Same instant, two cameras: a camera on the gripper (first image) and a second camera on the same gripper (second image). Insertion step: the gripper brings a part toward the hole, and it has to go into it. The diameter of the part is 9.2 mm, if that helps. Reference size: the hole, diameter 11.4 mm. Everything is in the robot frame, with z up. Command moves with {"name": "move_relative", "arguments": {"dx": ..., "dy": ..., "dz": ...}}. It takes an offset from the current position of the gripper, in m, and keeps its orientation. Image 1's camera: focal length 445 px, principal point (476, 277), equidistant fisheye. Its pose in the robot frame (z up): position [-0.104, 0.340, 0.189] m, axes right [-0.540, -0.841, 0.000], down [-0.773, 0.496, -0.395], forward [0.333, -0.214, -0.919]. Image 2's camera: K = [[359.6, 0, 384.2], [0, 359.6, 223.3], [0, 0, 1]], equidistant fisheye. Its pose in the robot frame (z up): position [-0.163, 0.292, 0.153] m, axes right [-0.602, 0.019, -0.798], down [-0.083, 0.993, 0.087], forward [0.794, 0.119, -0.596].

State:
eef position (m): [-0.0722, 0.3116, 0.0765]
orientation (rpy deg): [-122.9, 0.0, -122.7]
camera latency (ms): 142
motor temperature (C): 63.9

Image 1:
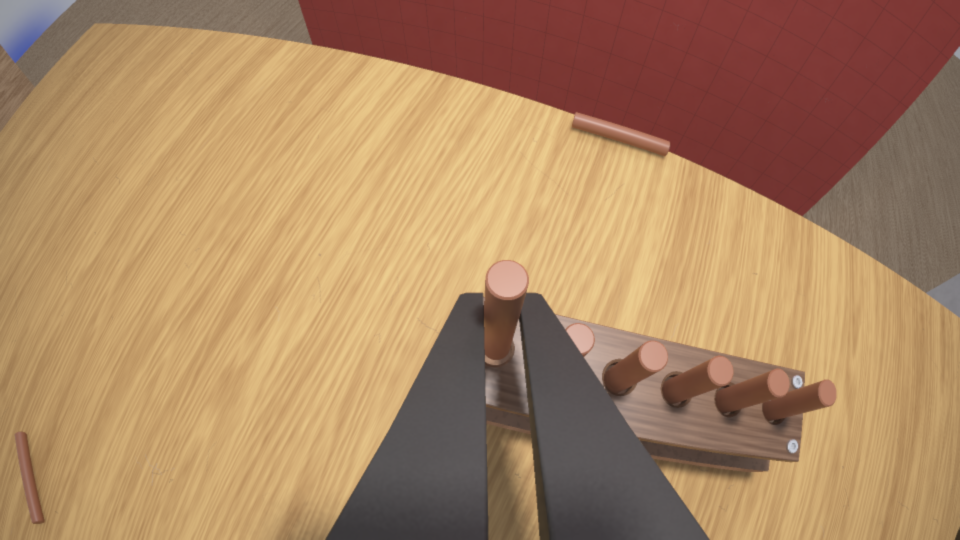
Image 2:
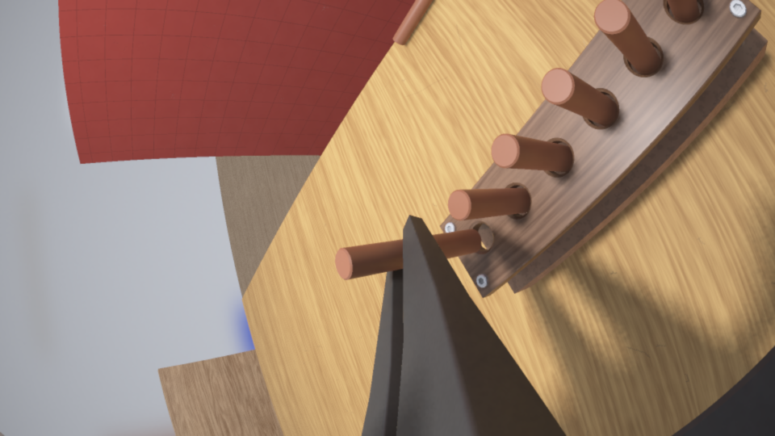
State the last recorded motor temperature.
63.9 C
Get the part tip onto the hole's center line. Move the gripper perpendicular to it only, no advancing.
{"name": "move_relative", "arguments": {"dx": 0.0008, "dy": -0.0005, "dz": 0.0000}}
